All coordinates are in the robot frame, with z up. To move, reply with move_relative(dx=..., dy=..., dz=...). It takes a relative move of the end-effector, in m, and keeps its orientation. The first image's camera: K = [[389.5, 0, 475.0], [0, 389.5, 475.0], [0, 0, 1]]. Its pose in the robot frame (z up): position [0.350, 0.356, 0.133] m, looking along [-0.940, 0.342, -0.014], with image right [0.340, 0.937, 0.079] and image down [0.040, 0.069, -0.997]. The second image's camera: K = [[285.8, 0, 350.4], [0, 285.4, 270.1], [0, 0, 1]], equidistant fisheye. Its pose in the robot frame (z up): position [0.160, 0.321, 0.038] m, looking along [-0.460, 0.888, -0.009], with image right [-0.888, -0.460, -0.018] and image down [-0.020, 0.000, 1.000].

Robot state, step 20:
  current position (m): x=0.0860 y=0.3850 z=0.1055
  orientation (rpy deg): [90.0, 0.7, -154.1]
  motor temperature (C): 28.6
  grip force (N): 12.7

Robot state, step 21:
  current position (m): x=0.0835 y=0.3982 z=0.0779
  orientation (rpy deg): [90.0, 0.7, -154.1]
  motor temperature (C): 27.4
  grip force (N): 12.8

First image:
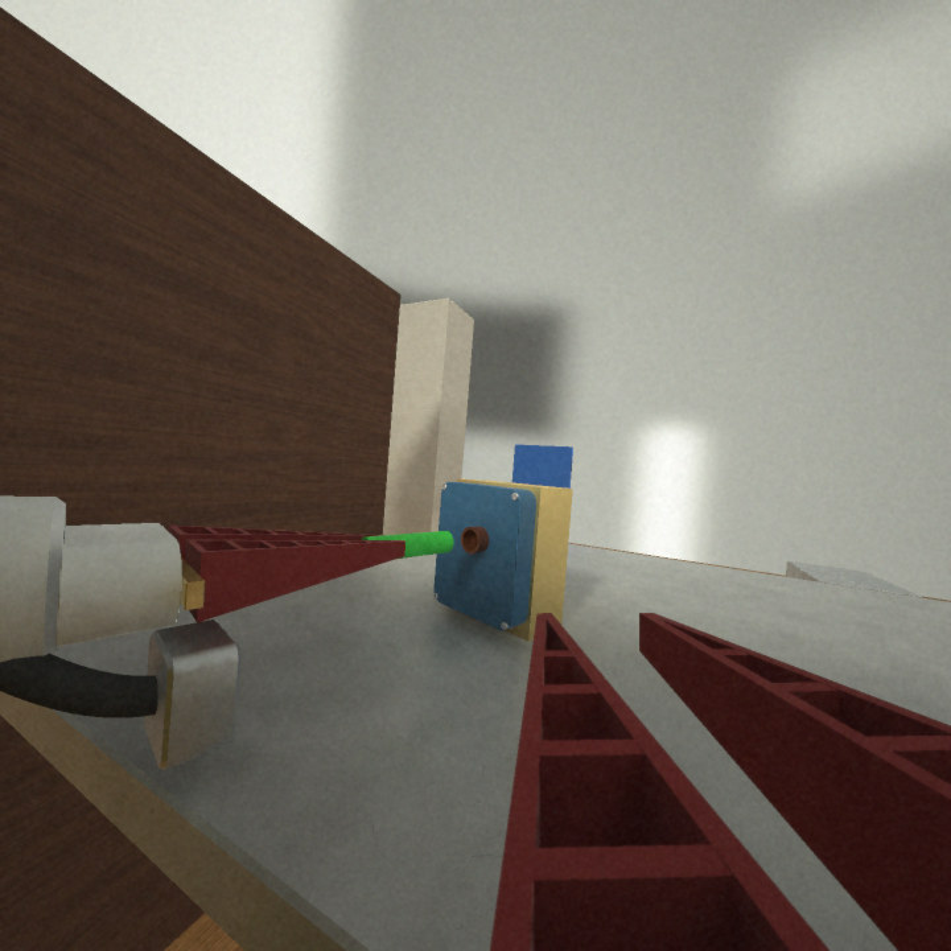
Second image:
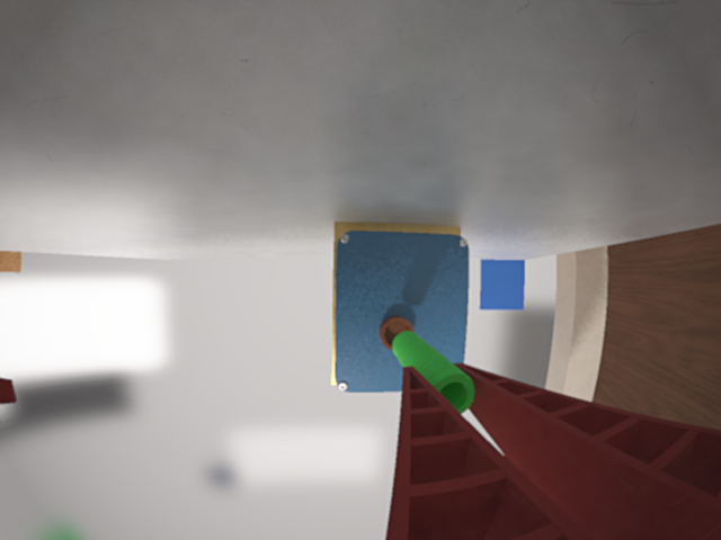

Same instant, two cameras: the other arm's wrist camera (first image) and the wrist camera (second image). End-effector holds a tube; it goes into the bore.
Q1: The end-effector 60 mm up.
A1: move_relative(dx=0.0000, dy=0.0000, dz=0.0600)
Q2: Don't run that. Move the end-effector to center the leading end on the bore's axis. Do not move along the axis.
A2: move_relative(dx=0.0005, dy=0.0002, dz=-0.0008)
